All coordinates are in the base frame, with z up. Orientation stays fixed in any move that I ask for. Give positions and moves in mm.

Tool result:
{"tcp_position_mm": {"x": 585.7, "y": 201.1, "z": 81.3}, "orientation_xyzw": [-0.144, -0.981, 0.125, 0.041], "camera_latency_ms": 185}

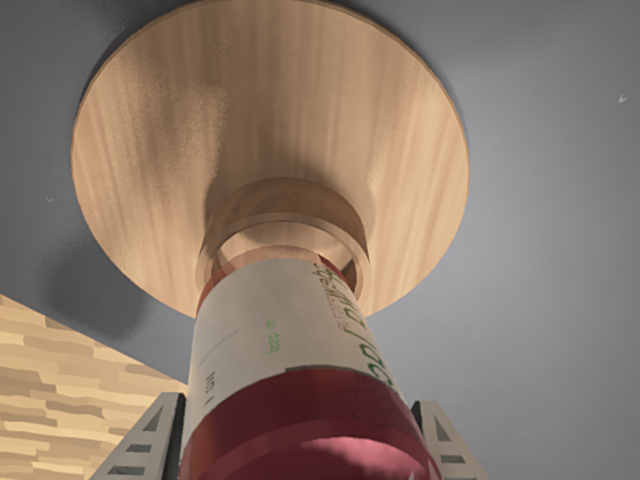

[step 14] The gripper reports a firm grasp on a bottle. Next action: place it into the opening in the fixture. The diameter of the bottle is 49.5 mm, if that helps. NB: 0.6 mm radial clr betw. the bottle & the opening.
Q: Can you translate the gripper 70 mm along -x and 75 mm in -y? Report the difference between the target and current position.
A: {"x": -70.0, "y": -75.0, "z": 0.0}
